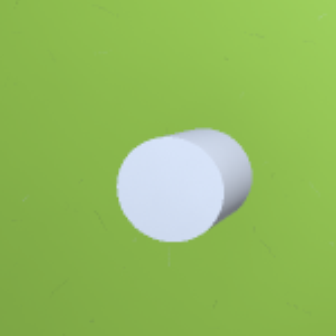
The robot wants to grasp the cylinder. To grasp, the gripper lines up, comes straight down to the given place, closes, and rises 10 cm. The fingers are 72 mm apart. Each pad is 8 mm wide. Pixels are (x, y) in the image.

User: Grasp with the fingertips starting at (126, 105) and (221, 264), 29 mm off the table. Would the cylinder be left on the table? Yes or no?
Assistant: No
